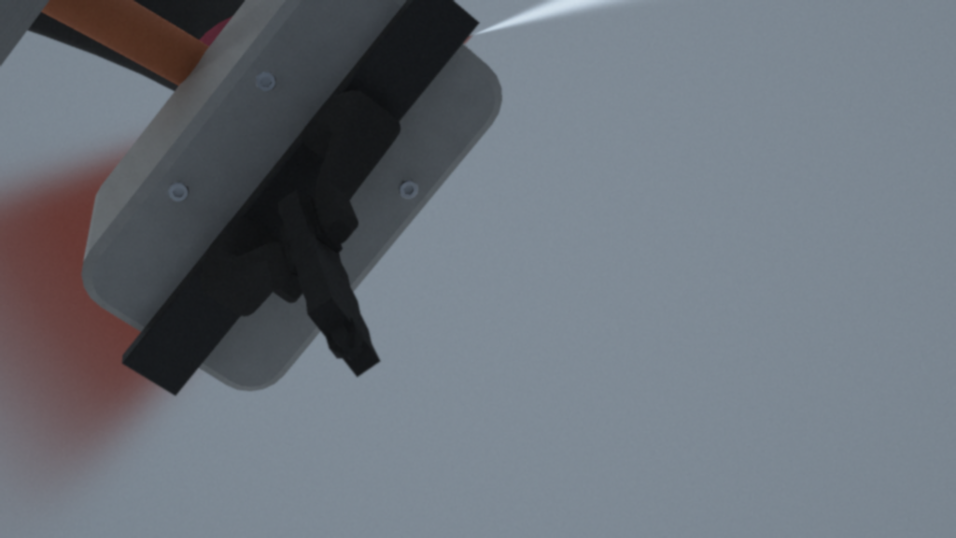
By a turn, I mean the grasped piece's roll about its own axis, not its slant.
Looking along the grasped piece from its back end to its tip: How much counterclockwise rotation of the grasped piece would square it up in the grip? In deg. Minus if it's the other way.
-17.2
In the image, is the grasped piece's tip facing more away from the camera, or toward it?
Toward
